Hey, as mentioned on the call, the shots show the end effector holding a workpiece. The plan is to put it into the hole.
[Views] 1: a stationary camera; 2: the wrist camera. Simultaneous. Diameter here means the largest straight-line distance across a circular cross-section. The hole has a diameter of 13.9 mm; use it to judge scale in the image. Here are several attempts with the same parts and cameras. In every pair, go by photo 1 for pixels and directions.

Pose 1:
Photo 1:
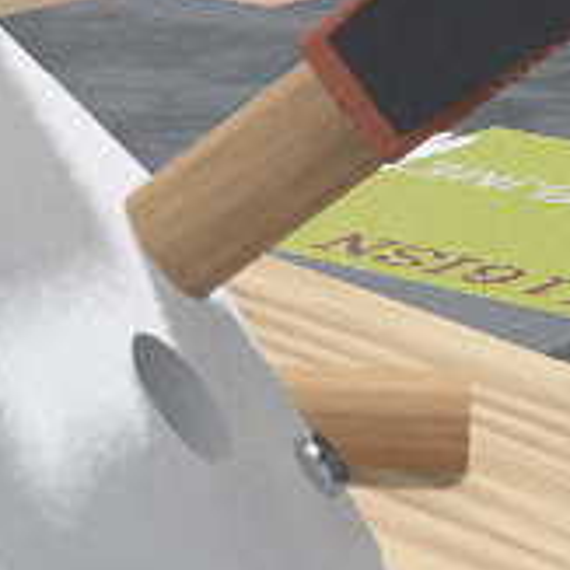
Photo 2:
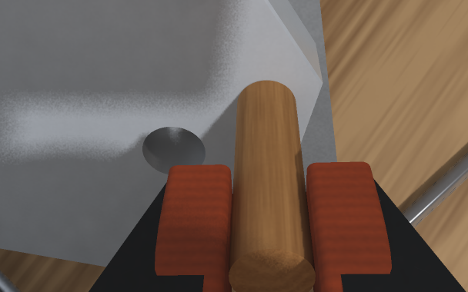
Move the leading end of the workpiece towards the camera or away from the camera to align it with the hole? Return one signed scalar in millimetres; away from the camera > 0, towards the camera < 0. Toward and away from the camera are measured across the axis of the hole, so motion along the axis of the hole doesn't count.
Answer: -20.7

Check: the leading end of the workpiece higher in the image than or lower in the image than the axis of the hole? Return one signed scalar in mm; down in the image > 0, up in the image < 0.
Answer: -11.8

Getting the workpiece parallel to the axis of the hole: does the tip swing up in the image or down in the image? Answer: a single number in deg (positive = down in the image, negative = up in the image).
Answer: 0

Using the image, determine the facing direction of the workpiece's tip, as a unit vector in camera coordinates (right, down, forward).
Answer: [-0.76, 0.60, 0.25]

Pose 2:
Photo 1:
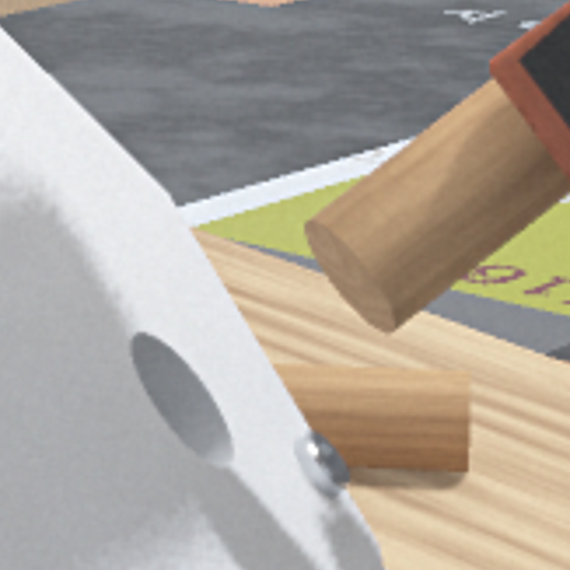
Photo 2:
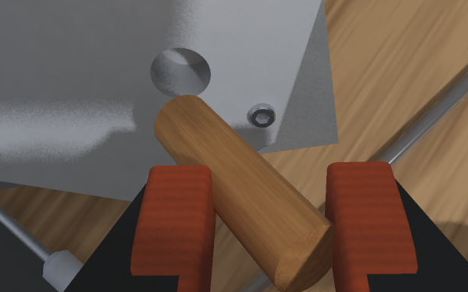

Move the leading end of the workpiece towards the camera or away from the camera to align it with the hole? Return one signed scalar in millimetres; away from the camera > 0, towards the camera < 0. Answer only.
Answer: -1.9

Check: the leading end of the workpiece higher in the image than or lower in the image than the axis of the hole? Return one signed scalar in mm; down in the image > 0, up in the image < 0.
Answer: -0.1

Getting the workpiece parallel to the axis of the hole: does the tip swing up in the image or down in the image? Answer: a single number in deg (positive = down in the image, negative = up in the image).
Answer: -2

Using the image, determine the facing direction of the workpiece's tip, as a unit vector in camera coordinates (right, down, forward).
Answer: [-0.78, 0.56, -0.28]

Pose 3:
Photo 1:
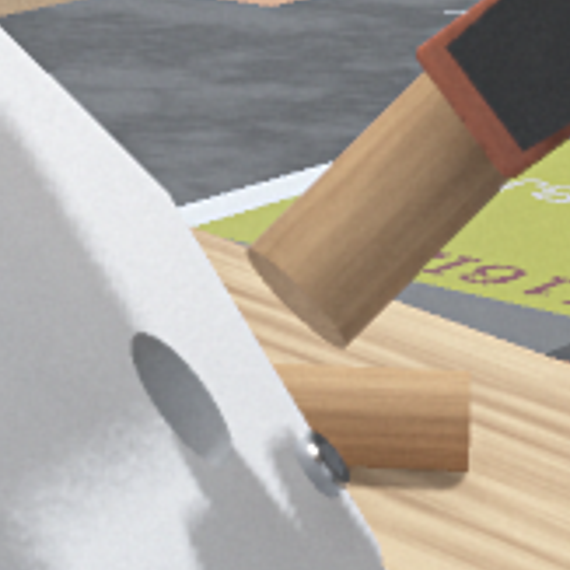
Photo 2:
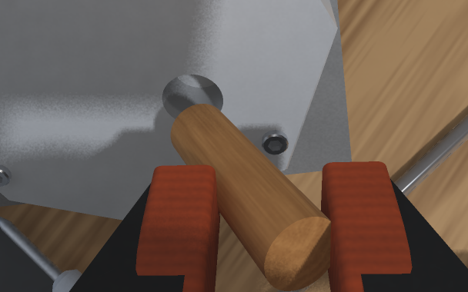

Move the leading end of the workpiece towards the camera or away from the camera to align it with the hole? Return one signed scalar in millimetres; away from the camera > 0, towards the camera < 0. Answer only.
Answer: -2.6

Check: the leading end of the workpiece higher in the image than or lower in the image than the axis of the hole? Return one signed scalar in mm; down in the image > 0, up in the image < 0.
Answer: -1.2

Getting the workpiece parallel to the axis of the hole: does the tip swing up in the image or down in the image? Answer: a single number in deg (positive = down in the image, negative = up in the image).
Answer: -9

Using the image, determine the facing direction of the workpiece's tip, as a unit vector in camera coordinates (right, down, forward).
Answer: [-0.71, 0.67, -0.22]
